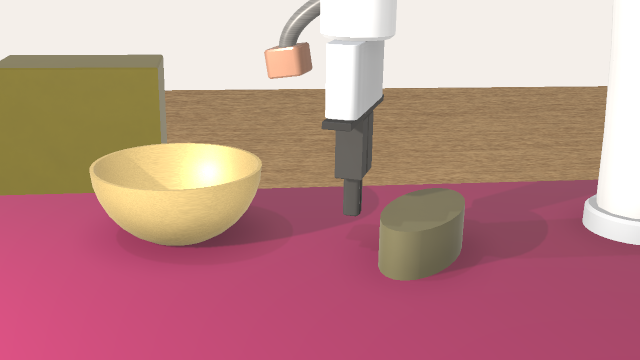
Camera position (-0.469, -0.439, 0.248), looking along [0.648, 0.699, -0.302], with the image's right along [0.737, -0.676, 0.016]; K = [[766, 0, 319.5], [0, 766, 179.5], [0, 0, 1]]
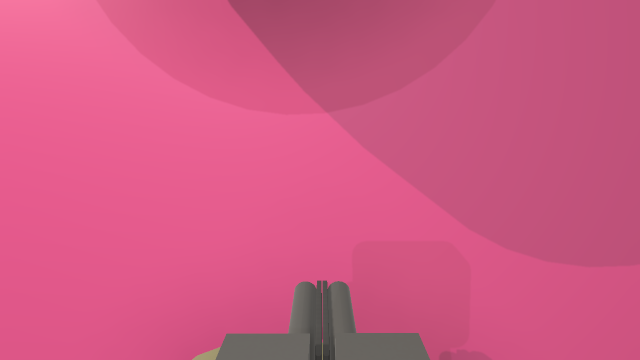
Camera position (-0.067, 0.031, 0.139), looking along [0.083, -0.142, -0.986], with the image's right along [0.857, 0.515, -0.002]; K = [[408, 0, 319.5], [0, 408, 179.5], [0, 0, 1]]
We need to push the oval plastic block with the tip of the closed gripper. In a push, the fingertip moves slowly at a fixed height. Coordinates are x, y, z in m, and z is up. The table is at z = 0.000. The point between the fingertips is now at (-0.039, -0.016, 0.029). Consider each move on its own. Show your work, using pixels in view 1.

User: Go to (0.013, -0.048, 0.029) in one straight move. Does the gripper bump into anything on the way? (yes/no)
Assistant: Path of the gripper's tip: (352, 212) to (422, 209)
Height above the table: 0.029 m to 0.029 m
After 0.025 m, a finger hits the oval plastic block at (389, 203).
Answer: yes

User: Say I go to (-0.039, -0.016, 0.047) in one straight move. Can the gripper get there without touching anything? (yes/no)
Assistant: Path of the gripper's tip: (352, 212) to (352, 192)
Height above the table: 0.029 m to 0.047 m
Nothing is in the way.
Answer: yes

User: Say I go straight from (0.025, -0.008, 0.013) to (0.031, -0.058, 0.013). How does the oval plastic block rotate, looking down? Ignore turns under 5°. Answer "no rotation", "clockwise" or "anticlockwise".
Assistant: Center of mass: (422, 230)
Path: (395, 211) to (443, 225)
Looking along the push, its line passes 0.039 m left of the center of mass.
Pushing on the left turns it clockwise.
Answer: clockwise

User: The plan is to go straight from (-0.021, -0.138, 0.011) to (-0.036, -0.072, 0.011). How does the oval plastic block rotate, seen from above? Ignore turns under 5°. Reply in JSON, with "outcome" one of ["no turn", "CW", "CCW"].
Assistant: Center of mass: (422, 230)
Path: (483, 273) to (403, 252)
Looking along the push, its line passes 0.029 m left of the center of mass.
Pushing on the left turns it clockwise.
Answer: {"outcome": "CW"}

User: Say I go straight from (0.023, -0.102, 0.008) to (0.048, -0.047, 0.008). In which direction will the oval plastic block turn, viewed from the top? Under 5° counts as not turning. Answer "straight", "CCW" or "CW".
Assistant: Center of mass: (422, 230)
Path: (479, 247) to (446, 222)
Looking along the push, its line passes 0.042 m right of the center of mass.
Pushing on the right turns it counterclockwise.
Answer: CCW
